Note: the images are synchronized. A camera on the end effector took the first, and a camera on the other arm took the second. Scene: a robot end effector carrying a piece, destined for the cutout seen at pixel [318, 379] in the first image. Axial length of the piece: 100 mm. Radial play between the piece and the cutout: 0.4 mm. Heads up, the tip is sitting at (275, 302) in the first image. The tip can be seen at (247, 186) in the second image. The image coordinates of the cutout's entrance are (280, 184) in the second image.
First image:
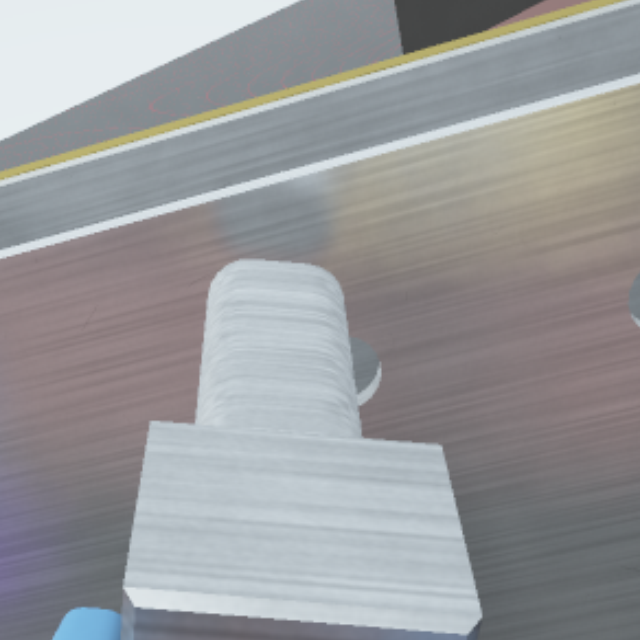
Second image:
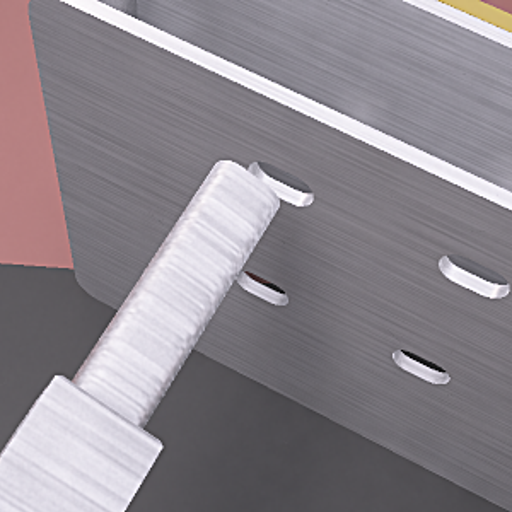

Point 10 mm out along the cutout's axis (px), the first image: (320, 406)
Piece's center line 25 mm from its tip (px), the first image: (276, 374)
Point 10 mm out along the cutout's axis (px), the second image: (263, 211)
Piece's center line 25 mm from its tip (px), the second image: (197, 264)
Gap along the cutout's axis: 18.4 mm
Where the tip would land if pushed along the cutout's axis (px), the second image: (281, 133)
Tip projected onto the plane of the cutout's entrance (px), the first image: (275, 258)
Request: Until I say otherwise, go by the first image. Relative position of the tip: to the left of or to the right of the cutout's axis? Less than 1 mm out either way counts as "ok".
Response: Left
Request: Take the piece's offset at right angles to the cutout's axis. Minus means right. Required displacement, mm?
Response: -5.8 mm
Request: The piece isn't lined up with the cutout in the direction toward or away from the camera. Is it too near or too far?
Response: Too near
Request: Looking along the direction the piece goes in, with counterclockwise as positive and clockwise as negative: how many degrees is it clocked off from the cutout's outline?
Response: -19°
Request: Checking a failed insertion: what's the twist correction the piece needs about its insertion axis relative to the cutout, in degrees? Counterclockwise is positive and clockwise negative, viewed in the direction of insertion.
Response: 19°
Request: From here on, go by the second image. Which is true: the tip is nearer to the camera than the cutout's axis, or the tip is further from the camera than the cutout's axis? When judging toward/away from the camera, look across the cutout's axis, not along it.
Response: Nearer
